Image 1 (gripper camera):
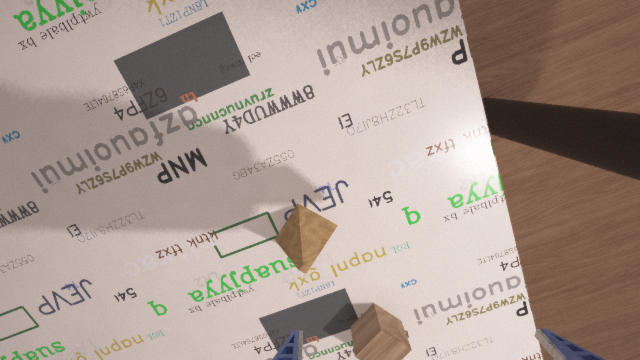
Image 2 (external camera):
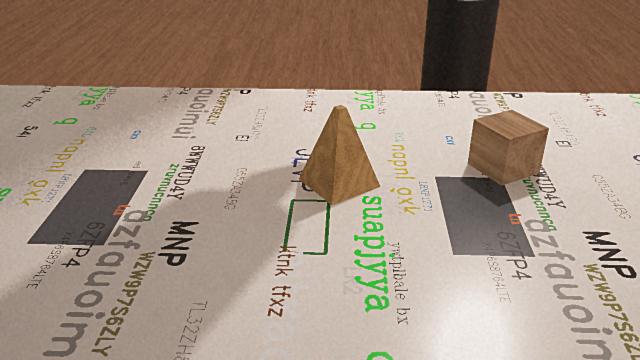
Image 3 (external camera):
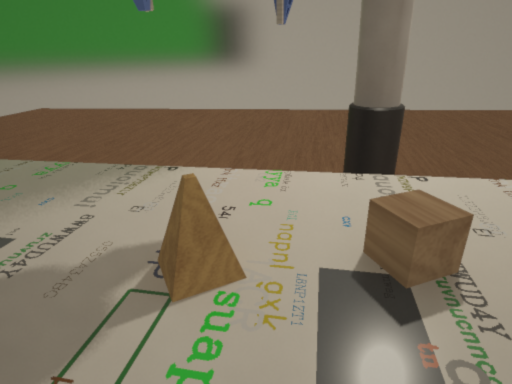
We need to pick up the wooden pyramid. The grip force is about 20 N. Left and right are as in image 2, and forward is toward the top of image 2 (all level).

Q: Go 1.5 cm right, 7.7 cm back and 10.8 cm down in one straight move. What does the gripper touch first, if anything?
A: Nothing
